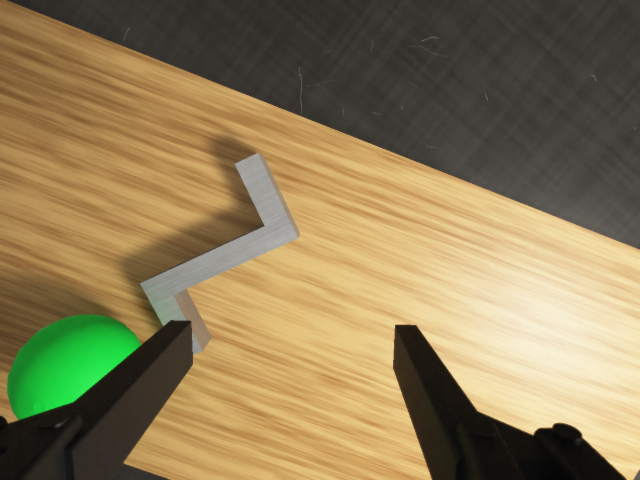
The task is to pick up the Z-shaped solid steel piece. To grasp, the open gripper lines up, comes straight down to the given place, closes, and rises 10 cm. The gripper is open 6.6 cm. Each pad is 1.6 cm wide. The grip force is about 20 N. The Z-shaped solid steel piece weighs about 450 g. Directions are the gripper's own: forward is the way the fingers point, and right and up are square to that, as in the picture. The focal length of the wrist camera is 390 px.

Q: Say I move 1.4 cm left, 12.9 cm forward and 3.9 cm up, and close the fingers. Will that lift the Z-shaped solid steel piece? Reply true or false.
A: true

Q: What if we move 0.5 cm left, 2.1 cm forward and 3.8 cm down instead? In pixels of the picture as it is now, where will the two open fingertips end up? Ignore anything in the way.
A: (201, 410) and (367, 414)

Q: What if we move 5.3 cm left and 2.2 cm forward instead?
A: (75, 316) and (246, 319)

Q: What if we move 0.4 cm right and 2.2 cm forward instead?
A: (221, 319) and (393, 322)

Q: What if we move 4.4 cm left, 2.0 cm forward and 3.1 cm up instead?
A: (87, 239) and (267, 242)

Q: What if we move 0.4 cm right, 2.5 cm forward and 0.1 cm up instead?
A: (224, 314) and (394, 317)

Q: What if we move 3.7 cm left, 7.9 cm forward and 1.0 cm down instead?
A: (174, 296) and (298, 298)

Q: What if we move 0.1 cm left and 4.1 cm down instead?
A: (194, 453) and (385, 458)

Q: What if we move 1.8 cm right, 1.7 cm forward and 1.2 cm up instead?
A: (254, 294) and (435, 298)
